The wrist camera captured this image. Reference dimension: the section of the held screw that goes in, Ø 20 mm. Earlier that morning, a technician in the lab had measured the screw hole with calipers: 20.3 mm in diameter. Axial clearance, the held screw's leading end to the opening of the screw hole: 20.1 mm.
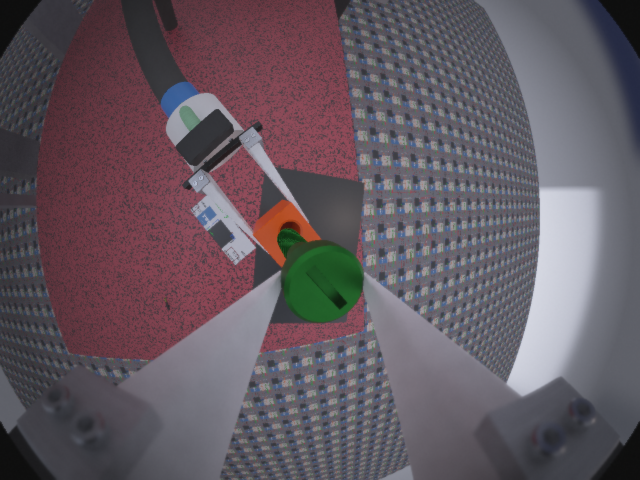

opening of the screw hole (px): (290, 231)
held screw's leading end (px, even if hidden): (287, 238)
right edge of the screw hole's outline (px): (301, 231)
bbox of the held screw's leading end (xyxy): [277, 228, 297, 248]
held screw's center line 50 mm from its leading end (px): (299, 254)
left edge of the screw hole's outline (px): (280, 232)
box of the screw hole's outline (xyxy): [280, 221, 301, 242]
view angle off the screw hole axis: 11°
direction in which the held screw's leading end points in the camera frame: [-0.30, -0.21, 0.93]
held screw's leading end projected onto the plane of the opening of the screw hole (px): (285, 234)
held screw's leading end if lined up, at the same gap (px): (293, 235)
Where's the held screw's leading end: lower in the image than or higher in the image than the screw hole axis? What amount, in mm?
lower, 2.6 mm
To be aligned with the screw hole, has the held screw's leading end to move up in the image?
yes
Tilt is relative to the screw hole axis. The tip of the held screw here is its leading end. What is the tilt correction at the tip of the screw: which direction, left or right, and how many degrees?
Right, 3°
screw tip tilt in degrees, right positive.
-3
